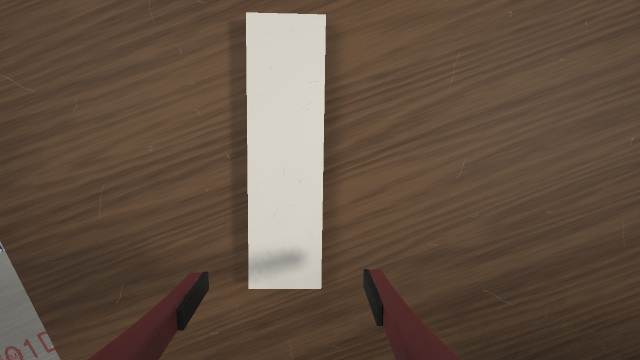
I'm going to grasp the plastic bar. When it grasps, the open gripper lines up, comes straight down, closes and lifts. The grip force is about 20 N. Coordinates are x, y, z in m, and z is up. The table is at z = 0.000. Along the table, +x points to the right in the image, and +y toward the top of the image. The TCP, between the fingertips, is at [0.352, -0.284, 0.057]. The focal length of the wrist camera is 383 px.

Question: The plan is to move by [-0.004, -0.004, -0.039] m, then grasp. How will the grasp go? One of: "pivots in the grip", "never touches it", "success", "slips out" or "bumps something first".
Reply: never touches it

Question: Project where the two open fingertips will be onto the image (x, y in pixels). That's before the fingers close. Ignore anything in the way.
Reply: [221, 257] and [345, 255]

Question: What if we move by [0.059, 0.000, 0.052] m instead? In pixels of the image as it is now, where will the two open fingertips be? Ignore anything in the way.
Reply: [366, 349] and [587, 344]

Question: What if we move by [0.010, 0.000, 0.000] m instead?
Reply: [233, 279] and [387, 277]

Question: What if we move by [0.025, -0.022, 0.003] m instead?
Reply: [269, 333] and [422, 330]

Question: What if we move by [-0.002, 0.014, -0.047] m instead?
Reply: [226, 221] and [347, 219]

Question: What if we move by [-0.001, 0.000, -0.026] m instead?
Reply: [220, 259] and [354, 257]

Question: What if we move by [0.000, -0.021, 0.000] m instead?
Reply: [210, 328] and [362, 324]
